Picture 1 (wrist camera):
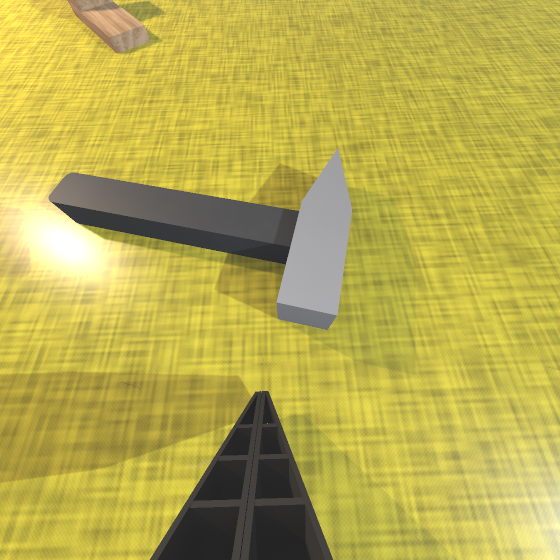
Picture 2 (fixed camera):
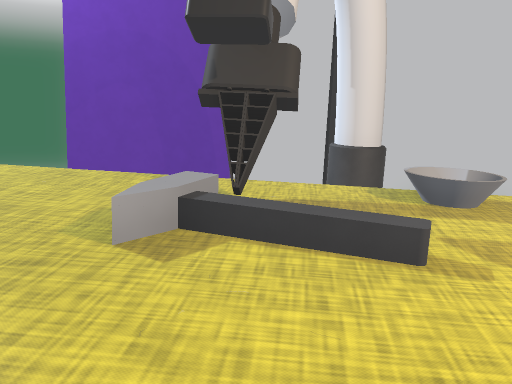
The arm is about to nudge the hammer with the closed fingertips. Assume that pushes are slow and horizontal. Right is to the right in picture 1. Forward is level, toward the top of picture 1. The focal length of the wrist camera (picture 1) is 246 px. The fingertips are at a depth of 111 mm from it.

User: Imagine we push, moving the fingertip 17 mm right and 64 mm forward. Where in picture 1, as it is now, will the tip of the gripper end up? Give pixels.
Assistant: (297, 277)

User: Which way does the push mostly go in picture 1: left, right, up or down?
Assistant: up

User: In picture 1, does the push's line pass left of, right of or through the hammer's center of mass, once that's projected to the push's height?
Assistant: Through it

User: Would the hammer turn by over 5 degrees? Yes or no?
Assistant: No
